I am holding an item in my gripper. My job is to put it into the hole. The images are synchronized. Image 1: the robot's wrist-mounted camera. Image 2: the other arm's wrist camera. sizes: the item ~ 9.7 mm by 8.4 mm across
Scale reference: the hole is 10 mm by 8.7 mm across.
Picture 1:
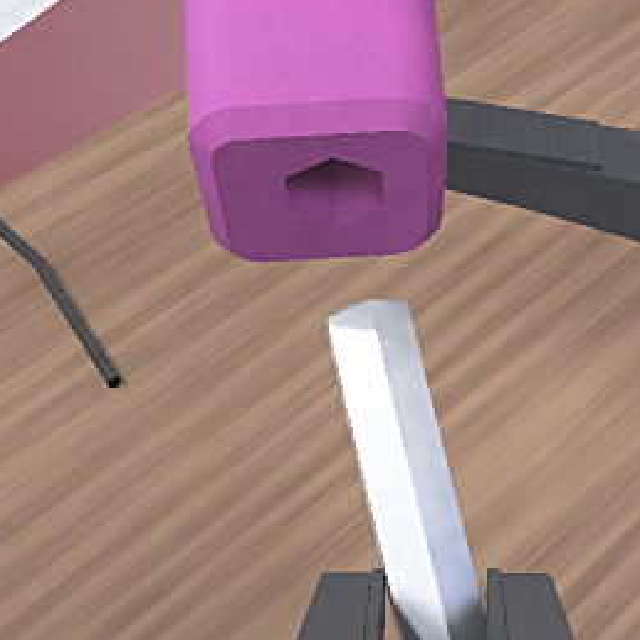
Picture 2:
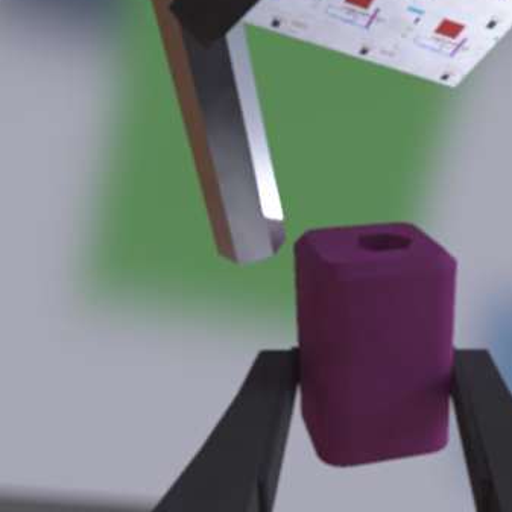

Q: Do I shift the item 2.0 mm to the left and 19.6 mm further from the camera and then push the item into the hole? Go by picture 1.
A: Not yet. That move goes the wrong way. Tilt the item's rear end 9° to the left and 9° nearer to the camera, pivoting on its leading end. Move the item 2.0 mm to the left and 19.6 mm nearer to the camera. Then guide it straight in.
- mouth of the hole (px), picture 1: [335, 192]
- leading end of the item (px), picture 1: [365, 313]
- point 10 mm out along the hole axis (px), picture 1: [342, 292]
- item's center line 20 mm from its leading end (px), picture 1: [409, 497]
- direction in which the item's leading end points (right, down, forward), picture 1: [-0.23, -0.96, 0.15]
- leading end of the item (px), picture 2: [253, 250]
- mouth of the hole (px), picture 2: [381, 241]
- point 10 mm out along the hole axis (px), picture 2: [382, 175]
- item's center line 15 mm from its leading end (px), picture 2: [229, 149]
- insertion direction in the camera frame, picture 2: [0.00, 0.92, 0.39]
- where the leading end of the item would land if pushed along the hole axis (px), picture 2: [253, 257]
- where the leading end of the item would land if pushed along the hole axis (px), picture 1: [364, 304]
